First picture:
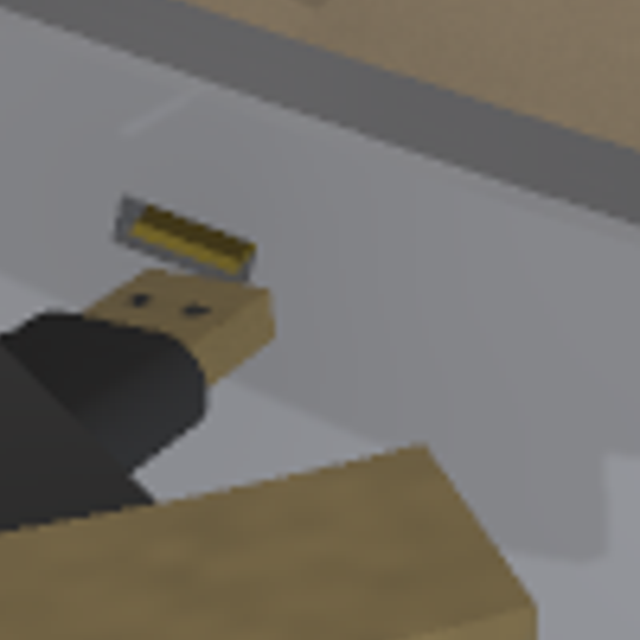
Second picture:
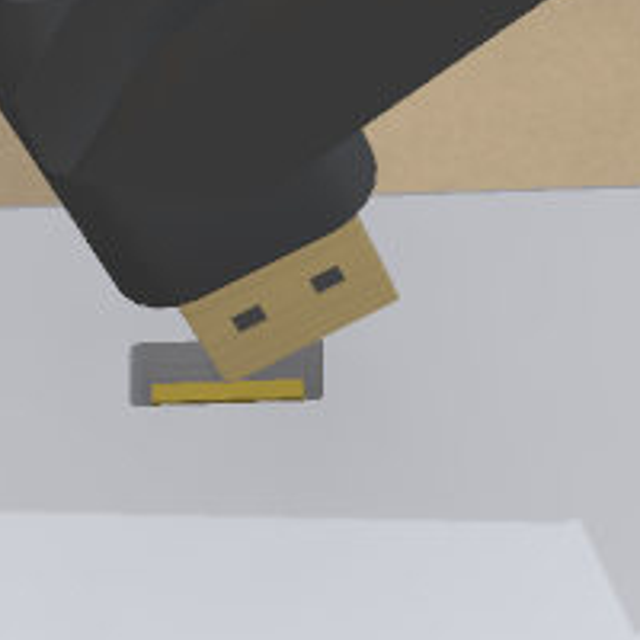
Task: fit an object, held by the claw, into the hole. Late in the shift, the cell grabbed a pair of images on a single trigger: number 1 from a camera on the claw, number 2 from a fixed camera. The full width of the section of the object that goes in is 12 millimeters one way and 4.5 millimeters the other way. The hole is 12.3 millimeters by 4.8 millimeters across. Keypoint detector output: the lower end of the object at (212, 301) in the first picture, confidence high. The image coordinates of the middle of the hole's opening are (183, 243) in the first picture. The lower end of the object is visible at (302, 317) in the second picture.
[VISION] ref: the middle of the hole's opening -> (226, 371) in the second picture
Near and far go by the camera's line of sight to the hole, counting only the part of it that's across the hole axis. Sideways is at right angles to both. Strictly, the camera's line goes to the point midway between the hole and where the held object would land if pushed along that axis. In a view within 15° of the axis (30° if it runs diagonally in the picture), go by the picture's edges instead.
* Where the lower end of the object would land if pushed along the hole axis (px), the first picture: (239, 267)
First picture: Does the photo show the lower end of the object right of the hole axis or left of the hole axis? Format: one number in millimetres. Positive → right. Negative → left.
4.9
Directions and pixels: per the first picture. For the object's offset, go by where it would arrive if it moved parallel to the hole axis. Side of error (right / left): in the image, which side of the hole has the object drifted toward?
Right
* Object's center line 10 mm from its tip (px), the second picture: (254, 235)
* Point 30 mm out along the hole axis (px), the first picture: (22, 425)
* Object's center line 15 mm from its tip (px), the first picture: (94, 383)
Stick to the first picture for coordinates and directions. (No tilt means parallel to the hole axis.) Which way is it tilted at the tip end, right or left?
right
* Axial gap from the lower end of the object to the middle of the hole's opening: 6.2 mm
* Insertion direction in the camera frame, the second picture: [0.02, 0.57, 0.82]
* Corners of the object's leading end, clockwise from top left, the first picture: (149, 265), (272, 287), (277, 338), (155, 314)
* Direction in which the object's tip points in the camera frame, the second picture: [0.26, 0.50, 0.83]
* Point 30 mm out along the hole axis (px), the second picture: (191, 80)
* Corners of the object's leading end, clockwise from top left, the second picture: (203, 333), (375, 247), (401, 301), (228, 388)
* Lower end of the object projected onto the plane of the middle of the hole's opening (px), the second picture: (307, 372)
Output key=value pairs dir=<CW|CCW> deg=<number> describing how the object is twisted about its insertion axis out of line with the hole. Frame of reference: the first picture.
dir=CCW deg=20
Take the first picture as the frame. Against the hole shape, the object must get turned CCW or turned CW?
CW
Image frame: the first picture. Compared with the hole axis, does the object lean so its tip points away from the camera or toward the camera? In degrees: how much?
Toward, 8 degrees
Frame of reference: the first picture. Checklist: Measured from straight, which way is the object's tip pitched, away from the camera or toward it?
The tip is pitched 8° toward the camera.
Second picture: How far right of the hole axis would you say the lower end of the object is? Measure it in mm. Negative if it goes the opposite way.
5.1
